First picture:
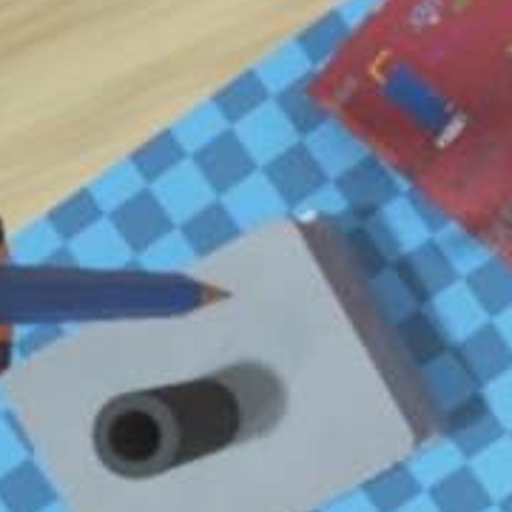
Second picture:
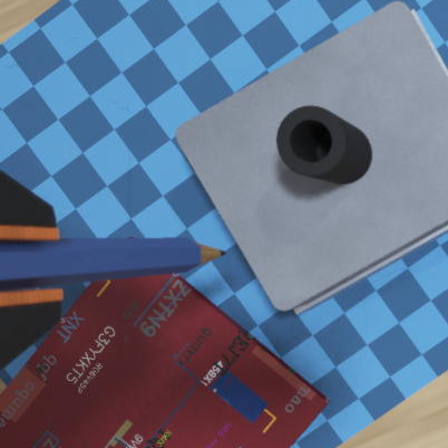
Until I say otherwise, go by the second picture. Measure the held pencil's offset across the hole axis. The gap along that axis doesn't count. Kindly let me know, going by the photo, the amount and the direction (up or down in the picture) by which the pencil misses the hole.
Down, 37 mm
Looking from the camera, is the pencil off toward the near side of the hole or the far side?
Far side
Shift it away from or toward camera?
Toward
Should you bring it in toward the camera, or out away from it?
In toward the camera
